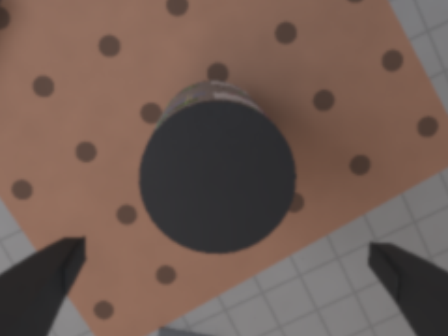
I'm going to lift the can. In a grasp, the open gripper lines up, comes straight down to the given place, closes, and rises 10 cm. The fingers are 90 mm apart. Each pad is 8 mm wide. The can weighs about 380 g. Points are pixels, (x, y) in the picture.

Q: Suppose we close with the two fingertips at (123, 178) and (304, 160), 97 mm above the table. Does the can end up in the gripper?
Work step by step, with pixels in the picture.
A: Way in: clear.
The fingers overlap it by 13 mm from their tips.
Width at the pads: 73 mm
Once gripped, the pads press on it head-on.
Weight: about 380 g
Center of mass: (214, 152), 2 mm horizontally from the middle of where it's gripped
The pads can hold that.
Answer: Yes
